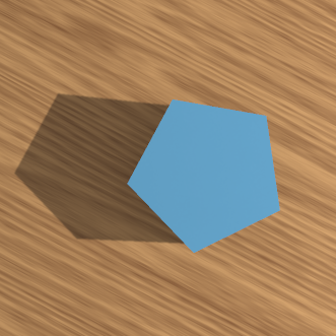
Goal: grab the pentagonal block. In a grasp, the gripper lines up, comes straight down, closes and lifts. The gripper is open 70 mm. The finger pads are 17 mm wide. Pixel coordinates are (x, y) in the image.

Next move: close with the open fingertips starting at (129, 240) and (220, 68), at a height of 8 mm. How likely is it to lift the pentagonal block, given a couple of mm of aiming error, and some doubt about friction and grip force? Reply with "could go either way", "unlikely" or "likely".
likely
